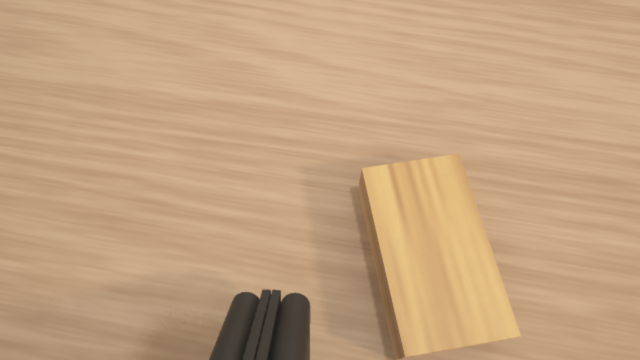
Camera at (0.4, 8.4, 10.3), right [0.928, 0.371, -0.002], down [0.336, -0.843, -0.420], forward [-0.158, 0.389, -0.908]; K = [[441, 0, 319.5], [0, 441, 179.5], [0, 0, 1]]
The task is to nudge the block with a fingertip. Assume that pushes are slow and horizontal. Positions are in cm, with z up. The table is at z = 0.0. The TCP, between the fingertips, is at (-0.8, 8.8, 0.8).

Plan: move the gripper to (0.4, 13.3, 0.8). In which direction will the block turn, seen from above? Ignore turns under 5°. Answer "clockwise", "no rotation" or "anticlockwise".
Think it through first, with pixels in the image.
The push goes from (272, 339) to (397, 175).
In the image, it goes mostly up.
The center of mass is at (428, 252).
The push's line passes left of the center of mass.
Pushing up, left of the center of mass, turns it clockwise.
Answer: clockwise
